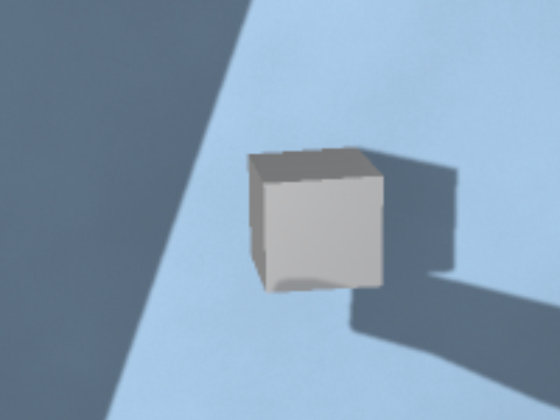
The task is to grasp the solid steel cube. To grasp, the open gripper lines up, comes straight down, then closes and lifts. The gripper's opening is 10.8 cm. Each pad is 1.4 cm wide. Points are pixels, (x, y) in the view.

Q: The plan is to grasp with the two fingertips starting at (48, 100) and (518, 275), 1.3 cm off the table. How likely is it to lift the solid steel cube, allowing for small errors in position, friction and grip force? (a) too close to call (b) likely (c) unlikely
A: b
